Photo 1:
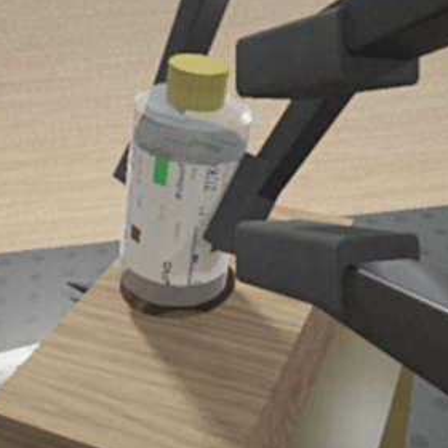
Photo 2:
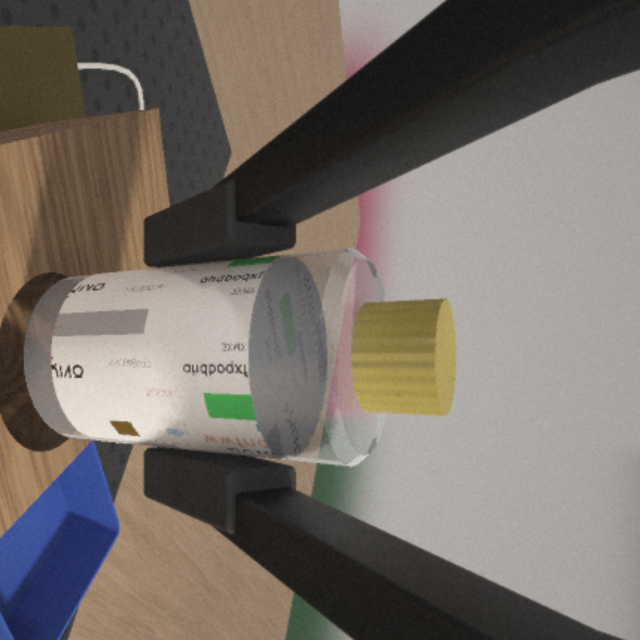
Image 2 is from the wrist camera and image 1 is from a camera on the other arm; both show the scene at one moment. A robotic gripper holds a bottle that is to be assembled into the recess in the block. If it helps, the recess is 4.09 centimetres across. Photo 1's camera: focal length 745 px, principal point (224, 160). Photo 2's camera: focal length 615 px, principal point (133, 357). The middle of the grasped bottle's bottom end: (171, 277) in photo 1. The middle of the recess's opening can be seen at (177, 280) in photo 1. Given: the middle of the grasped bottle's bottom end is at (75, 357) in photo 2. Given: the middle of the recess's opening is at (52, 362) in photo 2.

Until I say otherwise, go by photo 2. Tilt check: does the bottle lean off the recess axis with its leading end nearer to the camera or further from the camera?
further
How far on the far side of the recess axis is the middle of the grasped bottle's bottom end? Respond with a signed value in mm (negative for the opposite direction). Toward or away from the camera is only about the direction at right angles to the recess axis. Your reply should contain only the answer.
3.5
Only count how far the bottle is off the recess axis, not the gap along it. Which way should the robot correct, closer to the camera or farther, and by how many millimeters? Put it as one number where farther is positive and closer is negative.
-3.5 mm
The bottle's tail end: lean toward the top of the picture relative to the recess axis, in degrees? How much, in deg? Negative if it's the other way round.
3
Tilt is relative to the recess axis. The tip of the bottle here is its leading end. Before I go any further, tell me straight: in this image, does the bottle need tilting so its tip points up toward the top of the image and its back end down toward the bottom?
Yes
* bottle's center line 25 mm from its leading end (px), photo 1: (180, 214)
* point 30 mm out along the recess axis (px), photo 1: (173, 207)
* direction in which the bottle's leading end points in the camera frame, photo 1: [-0.14, 0.90, 0.41]
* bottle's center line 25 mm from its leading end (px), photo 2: (166, 357)
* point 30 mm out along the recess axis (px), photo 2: (173, 372)
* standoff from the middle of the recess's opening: 3.9 mm
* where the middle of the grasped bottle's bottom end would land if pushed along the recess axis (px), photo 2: (61, 356)
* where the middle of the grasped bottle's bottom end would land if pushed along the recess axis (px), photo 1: (172, 287)
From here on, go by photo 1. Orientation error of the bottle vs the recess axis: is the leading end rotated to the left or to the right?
left
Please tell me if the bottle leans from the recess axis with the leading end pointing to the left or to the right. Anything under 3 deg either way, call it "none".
left
